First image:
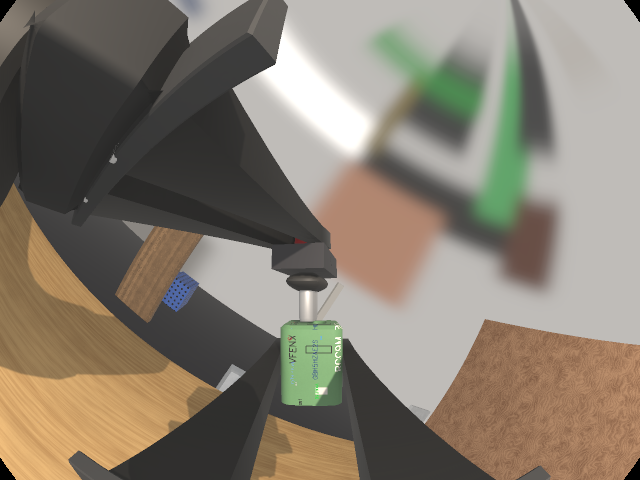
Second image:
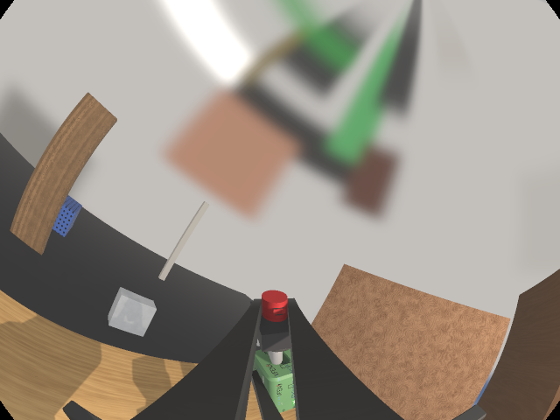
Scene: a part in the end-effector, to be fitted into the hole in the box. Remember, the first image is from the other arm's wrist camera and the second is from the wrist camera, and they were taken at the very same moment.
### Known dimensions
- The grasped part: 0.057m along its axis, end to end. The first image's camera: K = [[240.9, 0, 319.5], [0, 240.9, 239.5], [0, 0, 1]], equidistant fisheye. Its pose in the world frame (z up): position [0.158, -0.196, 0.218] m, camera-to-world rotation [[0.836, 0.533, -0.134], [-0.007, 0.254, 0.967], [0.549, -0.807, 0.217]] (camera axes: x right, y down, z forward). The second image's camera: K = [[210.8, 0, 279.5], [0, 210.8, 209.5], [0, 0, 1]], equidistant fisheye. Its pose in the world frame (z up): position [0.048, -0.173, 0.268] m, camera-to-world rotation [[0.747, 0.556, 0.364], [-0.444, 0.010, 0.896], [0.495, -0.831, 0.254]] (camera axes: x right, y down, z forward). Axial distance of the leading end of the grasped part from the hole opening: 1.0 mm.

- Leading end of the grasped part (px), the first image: (308,320)
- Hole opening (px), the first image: (317,322)
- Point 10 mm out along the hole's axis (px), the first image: (317,306)
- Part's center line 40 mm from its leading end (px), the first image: (308,256)
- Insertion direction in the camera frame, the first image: [0.00, 0.97, -0.25]
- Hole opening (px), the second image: (280,356)
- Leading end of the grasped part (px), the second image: (275,358)
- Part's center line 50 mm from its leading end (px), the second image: (274,304)
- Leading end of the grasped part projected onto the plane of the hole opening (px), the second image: (275,358)
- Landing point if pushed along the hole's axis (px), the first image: (308,322)
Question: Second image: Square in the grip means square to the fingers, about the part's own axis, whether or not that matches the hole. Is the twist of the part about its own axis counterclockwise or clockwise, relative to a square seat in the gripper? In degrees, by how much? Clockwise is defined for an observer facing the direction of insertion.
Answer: Counterclockwise, 15°
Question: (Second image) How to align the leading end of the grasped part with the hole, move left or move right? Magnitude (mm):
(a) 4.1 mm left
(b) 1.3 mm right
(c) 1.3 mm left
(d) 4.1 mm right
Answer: d
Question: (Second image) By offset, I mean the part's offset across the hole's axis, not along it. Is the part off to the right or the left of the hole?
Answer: It's off to the left.
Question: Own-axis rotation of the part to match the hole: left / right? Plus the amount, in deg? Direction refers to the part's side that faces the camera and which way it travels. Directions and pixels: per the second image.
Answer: Right, 11°
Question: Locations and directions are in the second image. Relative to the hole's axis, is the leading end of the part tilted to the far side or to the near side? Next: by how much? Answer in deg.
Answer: 0°
